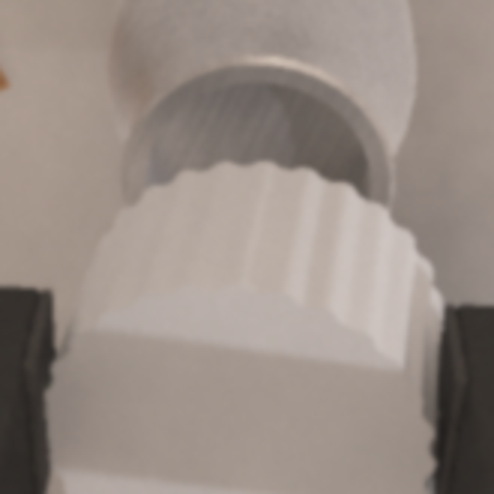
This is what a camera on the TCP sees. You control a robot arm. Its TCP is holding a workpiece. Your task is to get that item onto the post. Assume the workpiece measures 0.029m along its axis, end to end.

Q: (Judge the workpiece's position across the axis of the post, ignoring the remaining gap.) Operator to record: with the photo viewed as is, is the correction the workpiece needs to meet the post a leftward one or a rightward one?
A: Leftward

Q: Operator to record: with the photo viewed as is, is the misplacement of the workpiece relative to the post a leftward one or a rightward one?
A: Rightward

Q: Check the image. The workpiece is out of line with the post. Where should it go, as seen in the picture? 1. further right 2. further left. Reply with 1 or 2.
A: 2

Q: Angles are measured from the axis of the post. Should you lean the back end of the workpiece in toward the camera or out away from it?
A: toward

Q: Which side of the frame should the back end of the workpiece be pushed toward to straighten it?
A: Right
